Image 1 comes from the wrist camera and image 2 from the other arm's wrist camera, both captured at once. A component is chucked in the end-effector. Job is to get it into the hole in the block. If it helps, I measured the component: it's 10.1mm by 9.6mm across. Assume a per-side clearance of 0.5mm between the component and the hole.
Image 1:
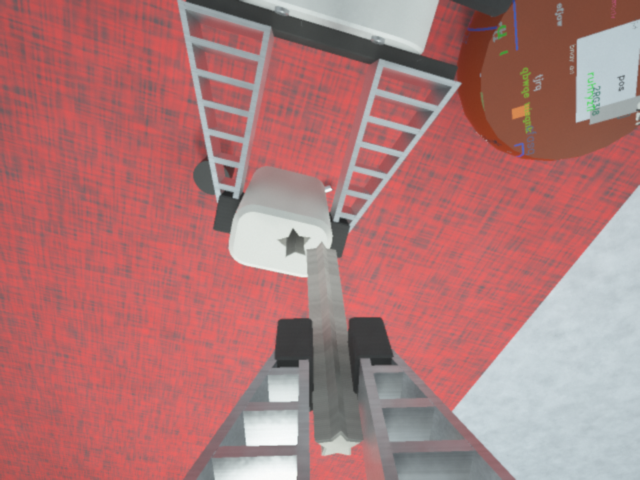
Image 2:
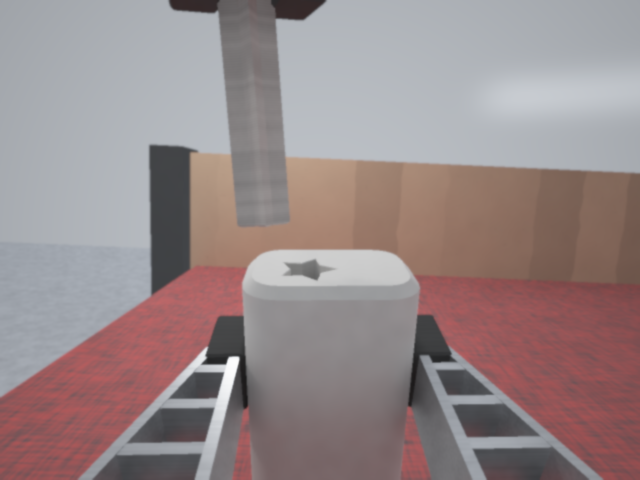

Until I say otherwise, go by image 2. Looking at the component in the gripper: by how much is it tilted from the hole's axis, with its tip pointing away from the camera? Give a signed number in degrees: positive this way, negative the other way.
-11

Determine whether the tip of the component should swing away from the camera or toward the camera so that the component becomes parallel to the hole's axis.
Away

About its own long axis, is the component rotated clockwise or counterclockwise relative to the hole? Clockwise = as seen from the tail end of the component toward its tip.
Clockwise

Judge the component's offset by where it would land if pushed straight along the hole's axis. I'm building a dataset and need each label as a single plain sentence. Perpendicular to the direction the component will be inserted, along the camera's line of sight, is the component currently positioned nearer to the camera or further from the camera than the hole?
It is positioned nearer to the camera.

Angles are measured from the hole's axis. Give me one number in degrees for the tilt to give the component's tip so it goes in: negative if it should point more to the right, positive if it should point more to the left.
+3°

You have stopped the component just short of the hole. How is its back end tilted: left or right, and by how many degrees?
Left, 3°

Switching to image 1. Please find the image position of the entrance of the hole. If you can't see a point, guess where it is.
(294, 243)

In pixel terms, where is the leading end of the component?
(320, 252)

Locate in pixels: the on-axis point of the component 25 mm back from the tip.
(325, 304)

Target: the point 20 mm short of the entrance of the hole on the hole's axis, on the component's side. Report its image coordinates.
(292, 269)

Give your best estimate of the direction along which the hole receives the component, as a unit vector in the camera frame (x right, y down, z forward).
[-0.03, -0.41, 0.91]

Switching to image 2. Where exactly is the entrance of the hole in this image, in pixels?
(307, 268)

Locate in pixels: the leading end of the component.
(263, 225)

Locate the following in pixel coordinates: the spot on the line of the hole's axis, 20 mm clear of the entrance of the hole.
(307, 175)

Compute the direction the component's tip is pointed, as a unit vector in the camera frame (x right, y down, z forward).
[0.06, 0.99, 0.13]

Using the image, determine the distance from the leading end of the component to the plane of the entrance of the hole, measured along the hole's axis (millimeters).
10.7

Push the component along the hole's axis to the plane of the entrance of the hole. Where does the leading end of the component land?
(265, 275)

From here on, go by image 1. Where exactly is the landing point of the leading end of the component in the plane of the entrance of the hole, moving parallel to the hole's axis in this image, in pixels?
(319, 239)

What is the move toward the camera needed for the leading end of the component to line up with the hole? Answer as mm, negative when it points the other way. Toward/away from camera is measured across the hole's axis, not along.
-1.3

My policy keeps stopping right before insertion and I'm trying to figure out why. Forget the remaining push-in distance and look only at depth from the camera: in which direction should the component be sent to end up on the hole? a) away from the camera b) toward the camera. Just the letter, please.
a
